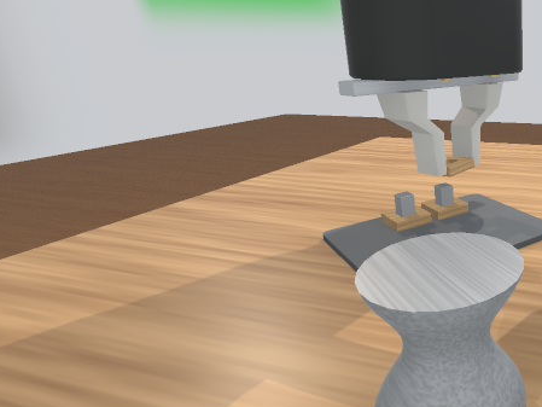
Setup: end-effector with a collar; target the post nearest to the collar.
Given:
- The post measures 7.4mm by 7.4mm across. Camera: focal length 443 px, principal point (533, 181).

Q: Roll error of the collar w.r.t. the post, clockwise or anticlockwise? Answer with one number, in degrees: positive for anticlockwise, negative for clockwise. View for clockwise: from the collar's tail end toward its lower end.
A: 13
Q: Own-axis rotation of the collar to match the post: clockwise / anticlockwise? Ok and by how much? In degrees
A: Clockwise, 13°
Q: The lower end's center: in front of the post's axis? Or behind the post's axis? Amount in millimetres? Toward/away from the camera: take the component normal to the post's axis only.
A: Unclear from this view: probably between 6.0 mm in front and 4.0 mm behind. I'd look again from closer, or from another side.
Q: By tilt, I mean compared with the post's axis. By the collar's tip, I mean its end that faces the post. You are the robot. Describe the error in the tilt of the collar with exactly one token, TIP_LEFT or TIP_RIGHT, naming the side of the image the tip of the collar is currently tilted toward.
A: TIP_RIGHT
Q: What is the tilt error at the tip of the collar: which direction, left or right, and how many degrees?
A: Right, 6°
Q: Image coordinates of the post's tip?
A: (443, 185)
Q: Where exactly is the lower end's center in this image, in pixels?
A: (450, 170)
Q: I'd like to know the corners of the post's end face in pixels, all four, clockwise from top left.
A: (435, 184), (445, 182), (451, 185), (441, 187)
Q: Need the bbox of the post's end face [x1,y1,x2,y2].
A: [435, 182, 451, 187]
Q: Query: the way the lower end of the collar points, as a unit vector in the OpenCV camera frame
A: [0.11, 0.95, 0.29]
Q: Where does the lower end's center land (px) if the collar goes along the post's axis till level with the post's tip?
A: (451, 184)
